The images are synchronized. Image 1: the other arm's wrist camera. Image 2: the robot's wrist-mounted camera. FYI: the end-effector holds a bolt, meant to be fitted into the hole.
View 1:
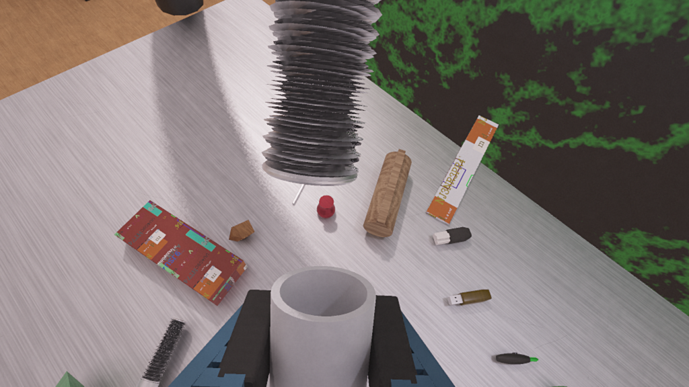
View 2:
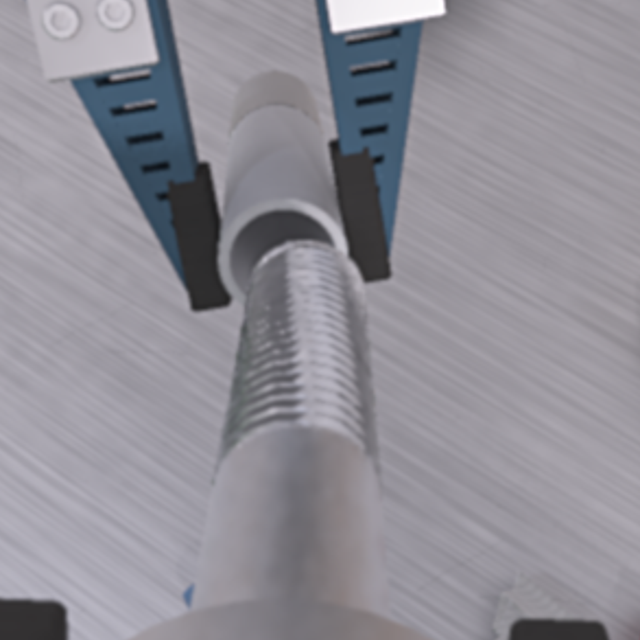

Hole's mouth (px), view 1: (324, 289)
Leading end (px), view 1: (310, 173)
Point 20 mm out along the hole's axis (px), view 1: (329, 189)
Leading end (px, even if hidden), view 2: (306, 293)
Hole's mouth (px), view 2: (283, 260)
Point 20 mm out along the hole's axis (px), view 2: (286, 314)
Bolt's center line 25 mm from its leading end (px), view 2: (302, 379)
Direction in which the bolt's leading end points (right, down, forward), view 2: [-0.02, -0.38, 0.93]
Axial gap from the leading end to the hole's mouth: 23 mm
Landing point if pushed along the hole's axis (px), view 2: (300, 232)
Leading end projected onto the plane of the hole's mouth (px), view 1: (304, 301)
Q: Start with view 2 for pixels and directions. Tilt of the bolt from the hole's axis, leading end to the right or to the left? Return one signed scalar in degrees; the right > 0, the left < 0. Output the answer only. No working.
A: 3
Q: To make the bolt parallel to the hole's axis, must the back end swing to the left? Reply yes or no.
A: No
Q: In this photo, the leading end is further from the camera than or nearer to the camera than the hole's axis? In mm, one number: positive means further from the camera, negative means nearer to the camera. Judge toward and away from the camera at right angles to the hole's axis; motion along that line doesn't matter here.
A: -4
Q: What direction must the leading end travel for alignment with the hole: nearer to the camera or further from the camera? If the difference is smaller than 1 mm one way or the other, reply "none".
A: Further
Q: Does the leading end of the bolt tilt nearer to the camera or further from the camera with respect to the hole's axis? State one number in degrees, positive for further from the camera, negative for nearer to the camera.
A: 1
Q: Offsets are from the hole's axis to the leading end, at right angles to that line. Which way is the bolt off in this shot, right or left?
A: It's off to the right.
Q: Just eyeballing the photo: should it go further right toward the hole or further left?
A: It should go further left.
